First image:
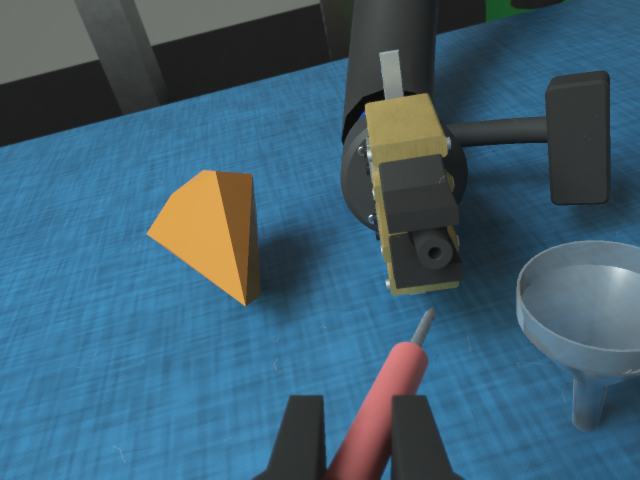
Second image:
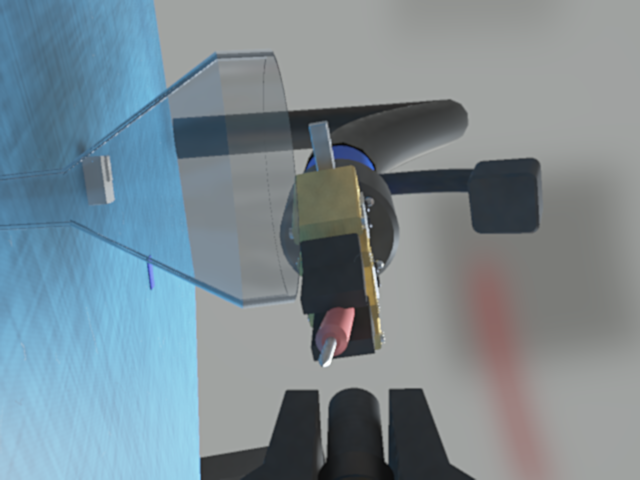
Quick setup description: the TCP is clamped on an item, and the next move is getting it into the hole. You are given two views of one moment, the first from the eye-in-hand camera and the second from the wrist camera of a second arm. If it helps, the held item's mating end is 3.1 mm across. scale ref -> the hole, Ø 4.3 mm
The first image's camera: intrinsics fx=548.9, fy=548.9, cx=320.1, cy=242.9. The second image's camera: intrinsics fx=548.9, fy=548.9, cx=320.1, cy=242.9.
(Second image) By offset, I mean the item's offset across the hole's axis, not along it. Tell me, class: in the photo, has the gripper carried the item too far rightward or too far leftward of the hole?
It has carried it too far leftward.

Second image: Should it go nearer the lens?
Yes

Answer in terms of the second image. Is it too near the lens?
No

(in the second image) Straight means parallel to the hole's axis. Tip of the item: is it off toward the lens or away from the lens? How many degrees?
Toward the lens, 20°

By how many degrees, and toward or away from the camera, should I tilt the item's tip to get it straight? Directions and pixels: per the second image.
20 degrees, away from the camera.

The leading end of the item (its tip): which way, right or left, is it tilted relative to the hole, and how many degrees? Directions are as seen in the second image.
Left, 4°

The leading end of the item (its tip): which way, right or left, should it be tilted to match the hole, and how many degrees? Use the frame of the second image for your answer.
Right, 4°
